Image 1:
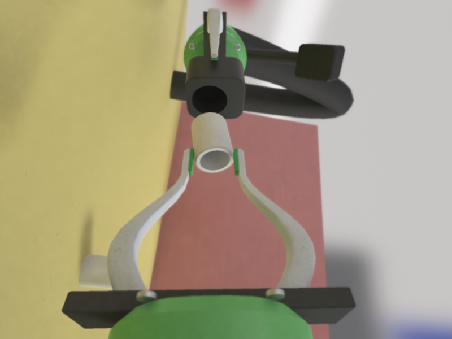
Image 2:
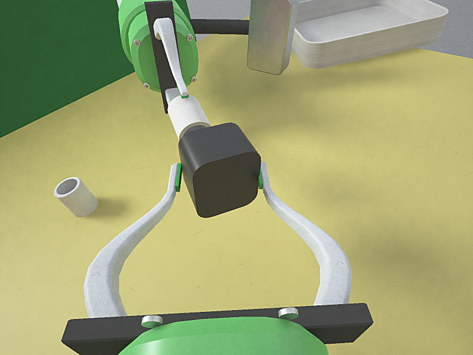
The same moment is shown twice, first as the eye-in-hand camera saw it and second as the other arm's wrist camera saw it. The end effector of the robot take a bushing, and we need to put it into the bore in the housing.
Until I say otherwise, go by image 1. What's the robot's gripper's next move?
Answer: Tilt the bushing's back end 8° left, pivoting on its leading end. Then guide it straight in.
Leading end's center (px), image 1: (209, 126)
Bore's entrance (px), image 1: (209, 100)
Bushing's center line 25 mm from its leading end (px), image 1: (214, 159)
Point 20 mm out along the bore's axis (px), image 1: (209, 122)
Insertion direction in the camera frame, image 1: [-0.02, -0.76, 0.65]
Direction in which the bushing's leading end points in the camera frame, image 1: [-0.16, -0.75, 0.64]
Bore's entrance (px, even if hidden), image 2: (210, 160)
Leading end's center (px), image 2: (196, 135)
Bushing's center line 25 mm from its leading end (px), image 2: (183, 108)
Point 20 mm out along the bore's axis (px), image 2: (198, 138)
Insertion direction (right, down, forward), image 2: [0.39, 0.64, -0.66]
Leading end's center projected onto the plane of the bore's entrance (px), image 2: (209, 160)
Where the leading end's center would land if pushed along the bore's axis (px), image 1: (209, 101)
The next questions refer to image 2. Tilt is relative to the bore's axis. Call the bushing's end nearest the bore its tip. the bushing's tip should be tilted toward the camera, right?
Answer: yes
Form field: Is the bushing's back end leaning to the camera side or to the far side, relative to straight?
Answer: The back end leans 8° to the camera side.
